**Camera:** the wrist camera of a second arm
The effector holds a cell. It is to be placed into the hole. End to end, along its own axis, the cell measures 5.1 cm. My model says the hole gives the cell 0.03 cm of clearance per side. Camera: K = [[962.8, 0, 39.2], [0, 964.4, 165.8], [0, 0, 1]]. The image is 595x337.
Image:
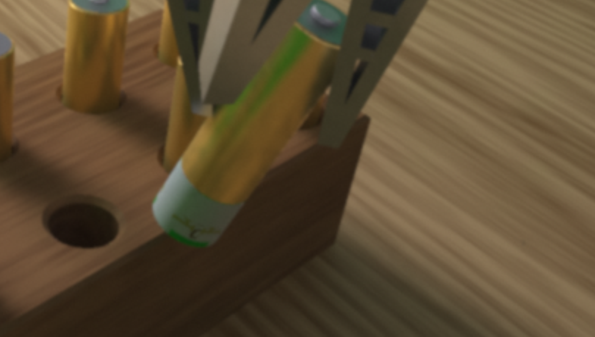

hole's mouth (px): (83, 220)
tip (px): (185, 219)
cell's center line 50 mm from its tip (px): (323, 18)
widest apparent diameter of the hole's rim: 72 px
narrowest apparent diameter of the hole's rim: 45 px
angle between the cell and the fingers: 30°
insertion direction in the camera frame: [-0.04, 0.80, 0.59]
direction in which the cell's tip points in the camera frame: [-0.35, 0.68, 0.64]
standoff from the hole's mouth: 8 mm
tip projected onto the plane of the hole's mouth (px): (179, 252)
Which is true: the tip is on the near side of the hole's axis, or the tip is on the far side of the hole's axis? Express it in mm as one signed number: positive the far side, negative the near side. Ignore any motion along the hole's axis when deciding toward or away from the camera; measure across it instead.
-6
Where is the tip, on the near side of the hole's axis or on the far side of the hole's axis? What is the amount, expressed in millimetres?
near side, 6 mm
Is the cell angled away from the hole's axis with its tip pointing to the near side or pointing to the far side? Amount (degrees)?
far side, 4°
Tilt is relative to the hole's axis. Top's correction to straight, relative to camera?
4° away from the camera.
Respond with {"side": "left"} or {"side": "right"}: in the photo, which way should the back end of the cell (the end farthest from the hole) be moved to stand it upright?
{"side": "left"}
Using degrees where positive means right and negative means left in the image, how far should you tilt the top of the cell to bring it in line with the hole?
-19°
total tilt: 19°
